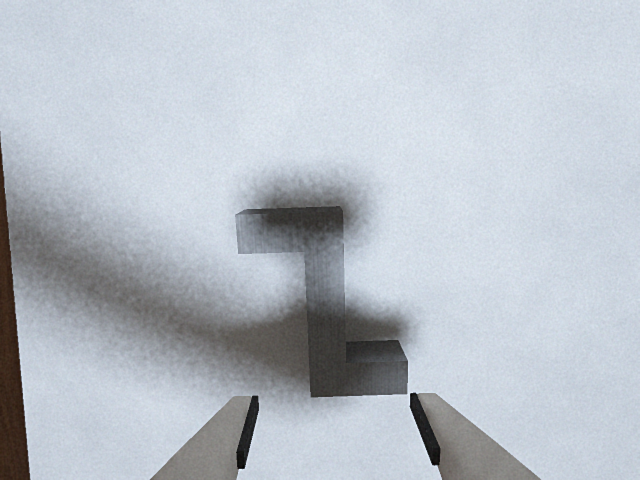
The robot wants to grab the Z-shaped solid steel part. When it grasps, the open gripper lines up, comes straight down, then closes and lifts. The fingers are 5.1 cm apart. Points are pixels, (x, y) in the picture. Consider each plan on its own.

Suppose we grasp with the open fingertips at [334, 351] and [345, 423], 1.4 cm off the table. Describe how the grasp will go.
A finger hits the Z-shaped solid steel part on the way in.

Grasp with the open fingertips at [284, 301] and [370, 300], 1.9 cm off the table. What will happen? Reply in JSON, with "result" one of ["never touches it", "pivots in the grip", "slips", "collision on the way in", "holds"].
{"result": "holds"}

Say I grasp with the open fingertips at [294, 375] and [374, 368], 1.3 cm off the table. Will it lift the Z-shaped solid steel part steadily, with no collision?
No
